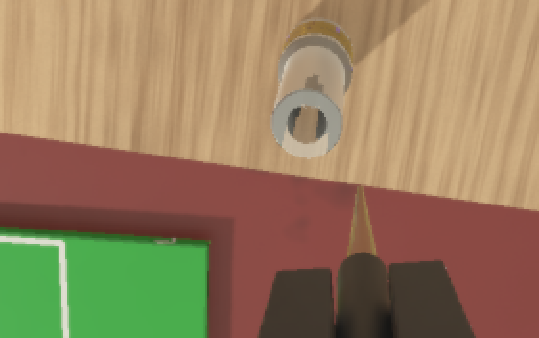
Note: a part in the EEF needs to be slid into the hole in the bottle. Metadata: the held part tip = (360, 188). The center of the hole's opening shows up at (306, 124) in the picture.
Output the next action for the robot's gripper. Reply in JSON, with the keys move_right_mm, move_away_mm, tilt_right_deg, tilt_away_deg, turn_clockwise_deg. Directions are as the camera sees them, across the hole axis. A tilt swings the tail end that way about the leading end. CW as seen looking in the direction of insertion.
{"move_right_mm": -11.9, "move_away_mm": -2.8, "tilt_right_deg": 0, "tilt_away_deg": 1, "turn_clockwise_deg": 0}
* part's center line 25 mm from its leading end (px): (361, 236)
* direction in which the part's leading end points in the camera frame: [-0.01, -0.38, 0.92]
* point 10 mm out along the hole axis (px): (304, 138)
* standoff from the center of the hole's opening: 29.6 mm
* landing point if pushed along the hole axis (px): (360, 141)
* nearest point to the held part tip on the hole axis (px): (299, 169)
